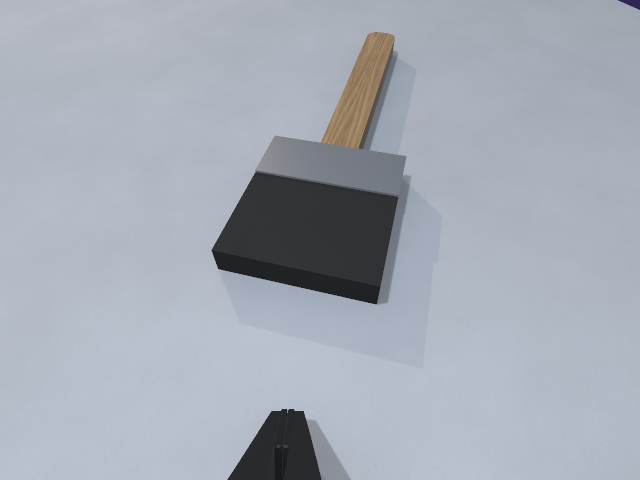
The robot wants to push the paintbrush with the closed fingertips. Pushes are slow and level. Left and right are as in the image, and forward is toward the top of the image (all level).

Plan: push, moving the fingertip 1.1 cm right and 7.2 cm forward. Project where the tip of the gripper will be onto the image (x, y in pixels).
(324, 235)

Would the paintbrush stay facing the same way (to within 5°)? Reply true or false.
true

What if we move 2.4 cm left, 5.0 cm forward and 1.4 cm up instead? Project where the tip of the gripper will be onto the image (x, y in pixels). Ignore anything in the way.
(222, 257)

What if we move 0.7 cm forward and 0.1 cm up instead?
(289, 403)
